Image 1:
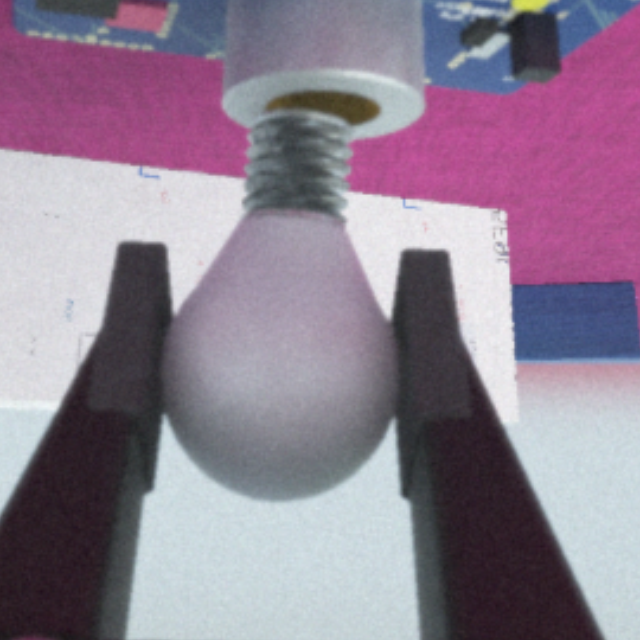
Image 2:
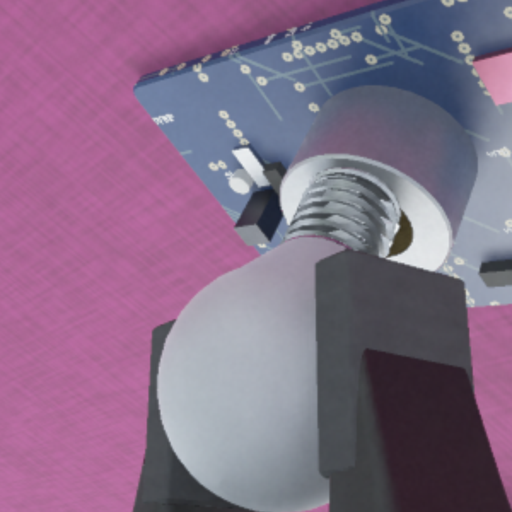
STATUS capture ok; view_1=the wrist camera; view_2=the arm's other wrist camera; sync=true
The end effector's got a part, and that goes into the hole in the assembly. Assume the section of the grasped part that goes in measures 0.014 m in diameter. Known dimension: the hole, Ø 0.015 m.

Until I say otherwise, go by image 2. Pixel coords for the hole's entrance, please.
(362, 222)
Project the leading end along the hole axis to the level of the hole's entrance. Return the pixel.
(355, 198)
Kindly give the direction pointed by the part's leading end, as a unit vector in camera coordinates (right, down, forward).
[0.34, -0.64, 0.69]
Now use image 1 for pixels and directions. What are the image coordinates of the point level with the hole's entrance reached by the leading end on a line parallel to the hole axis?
(301, 120)
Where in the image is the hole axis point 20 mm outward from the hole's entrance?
(321, 268)
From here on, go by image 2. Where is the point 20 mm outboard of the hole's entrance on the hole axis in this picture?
(314, 334)
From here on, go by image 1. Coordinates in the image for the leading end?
(301, 124)
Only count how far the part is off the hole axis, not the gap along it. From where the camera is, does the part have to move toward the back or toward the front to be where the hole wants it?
front
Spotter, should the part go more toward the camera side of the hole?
Yes
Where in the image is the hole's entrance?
(323, 110)
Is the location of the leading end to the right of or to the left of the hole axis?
left
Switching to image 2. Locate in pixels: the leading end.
(354, 201)
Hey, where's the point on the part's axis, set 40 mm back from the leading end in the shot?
(253, 449)
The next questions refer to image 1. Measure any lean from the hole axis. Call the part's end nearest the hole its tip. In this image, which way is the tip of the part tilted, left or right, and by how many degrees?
Right, 4 degrees
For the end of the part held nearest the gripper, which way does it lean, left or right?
left
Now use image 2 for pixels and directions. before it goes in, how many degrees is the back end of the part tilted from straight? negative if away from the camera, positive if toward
+3°
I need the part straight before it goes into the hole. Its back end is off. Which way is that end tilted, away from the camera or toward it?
Toward the camera.
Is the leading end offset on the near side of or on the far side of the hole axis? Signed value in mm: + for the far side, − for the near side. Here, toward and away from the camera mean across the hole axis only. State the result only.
-4.3
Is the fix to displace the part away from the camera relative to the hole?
Yes
